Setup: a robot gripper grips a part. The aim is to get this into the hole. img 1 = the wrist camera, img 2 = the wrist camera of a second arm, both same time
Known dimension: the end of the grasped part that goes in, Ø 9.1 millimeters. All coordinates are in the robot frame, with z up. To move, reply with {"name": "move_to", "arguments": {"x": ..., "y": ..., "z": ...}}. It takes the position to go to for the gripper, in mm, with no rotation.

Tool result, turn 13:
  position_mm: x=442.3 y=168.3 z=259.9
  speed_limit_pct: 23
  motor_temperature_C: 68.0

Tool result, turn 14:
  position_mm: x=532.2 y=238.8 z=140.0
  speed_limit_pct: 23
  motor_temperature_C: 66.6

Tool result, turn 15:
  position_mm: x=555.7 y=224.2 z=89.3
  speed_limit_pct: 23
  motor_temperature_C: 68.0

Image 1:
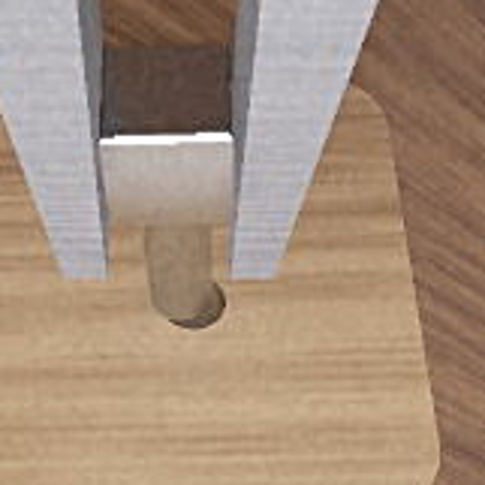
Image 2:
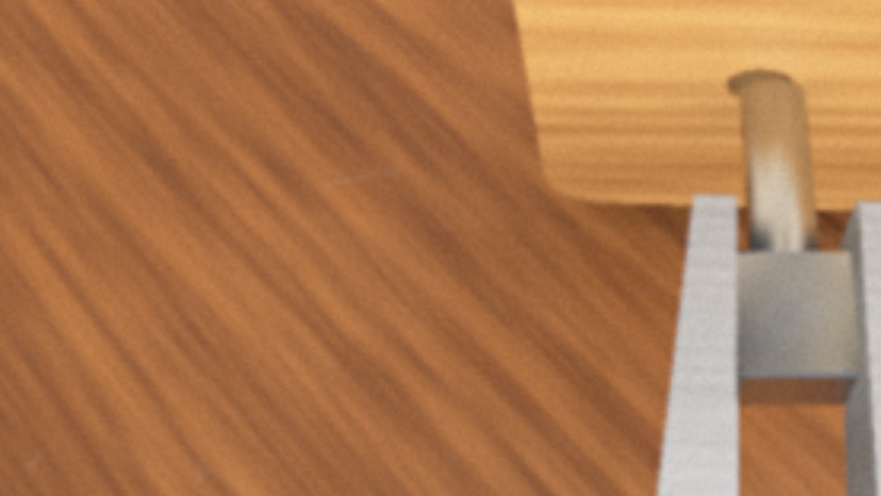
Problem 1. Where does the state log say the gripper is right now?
x=555.7 y=224.2 z=89.3
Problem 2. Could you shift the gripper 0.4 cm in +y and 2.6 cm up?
{"name": "move_to", "arguments": {"x": 555.7, "y": 228.2, "z": 115.3}}
